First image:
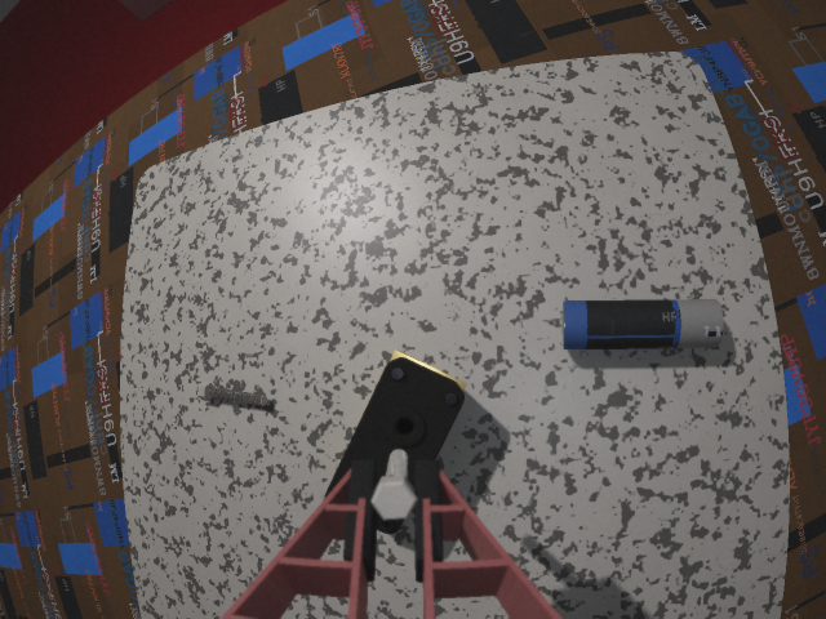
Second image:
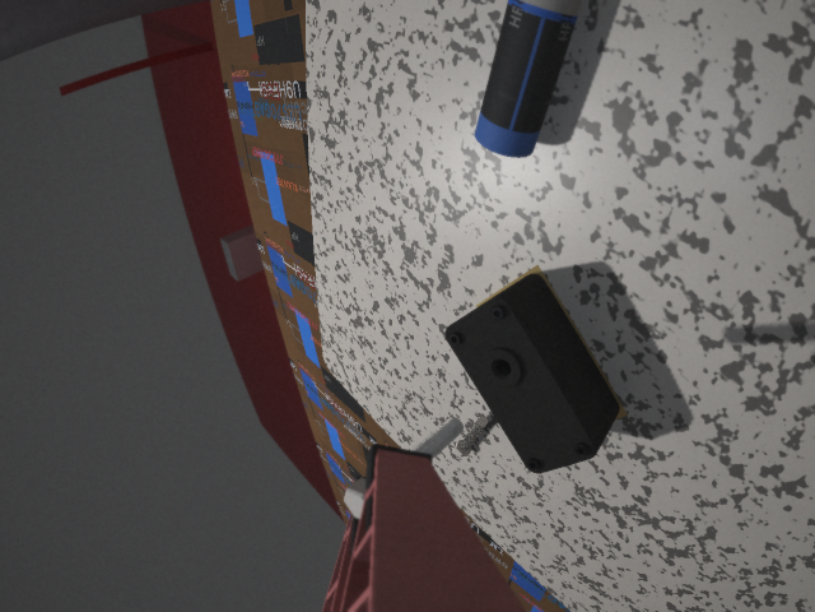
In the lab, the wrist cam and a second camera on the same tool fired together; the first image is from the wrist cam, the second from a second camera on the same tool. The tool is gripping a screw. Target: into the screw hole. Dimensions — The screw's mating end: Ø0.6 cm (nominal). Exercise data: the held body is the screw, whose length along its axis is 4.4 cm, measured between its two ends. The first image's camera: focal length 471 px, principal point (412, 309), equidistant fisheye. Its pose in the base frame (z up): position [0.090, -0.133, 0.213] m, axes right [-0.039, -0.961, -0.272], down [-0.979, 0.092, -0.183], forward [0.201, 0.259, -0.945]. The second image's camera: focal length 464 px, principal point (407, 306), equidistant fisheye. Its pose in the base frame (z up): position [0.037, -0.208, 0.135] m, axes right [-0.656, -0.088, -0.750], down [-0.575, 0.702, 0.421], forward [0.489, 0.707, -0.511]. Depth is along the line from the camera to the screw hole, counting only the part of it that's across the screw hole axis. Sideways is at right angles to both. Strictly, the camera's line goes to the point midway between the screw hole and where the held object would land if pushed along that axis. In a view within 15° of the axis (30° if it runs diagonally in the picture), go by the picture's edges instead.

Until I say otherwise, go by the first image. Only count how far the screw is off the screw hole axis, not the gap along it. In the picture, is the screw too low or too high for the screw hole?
It's too low in the picture.
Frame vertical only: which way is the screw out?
Toward the bottom
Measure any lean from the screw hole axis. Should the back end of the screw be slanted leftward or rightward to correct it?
It should be slanted leftward.
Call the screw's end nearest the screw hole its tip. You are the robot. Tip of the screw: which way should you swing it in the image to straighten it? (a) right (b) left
a
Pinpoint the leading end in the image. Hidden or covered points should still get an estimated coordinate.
(398, 457)
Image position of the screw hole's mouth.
(405, 427)
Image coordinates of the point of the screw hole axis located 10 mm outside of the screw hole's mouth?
(403, 432)
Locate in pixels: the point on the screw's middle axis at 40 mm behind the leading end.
(394, 496)
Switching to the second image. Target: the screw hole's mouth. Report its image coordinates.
(501, 369)
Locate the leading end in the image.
(455, 425)
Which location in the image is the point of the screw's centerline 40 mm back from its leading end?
(367, 499)
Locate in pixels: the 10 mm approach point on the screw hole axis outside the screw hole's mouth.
(488, 381)
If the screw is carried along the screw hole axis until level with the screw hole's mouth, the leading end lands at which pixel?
(509, 375)
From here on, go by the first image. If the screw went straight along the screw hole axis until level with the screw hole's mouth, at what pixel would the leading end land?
(404, 436)
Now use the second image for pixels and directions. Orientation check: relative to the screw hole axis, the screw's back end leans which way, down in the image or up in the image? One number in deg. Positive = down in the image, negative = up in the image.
-1
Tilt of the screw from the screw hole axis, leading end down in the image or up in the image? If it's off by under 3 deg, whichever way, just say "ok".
ok
